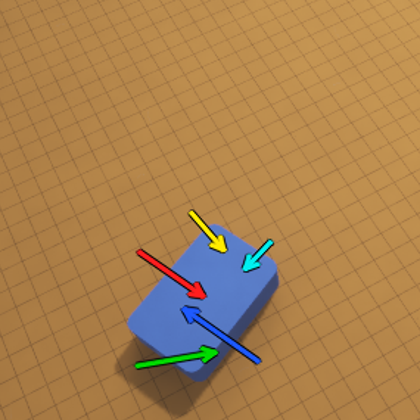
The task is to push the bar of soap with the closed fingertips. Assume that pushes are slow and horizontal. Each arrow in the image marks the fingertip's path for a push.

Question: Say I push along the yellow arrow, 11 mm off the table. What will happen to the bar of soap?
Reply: It slides, and turns clockwise by about 15° (seen from above).
